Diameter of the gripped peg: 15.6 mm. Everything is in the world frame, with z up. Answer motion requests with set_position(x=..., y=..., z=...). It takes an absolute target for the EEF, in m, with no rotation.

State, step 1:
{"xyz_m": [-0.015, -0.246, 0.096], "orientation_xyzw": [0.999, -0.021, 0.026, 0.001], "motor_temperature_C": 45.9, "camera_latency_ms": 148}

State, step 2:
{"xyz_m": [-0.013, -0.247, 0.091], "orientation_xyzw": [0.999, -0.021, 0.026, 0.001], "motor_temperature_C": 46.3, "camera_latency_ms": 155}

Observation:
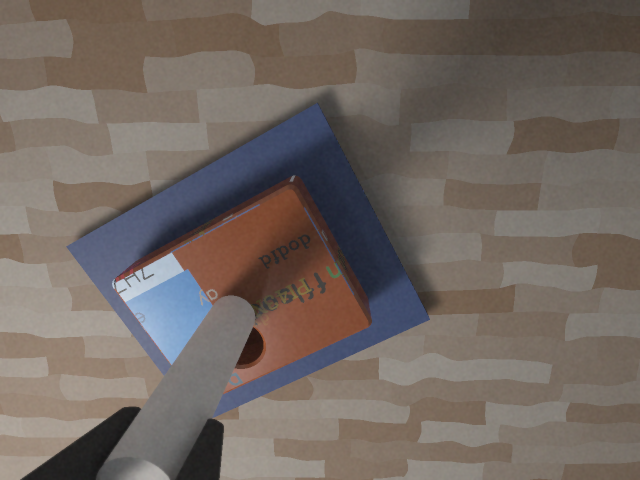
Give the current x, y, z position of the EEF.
[-0.013, -0.247, 0.091]
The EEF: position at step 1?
[-0.015, -0.246, 0.096]
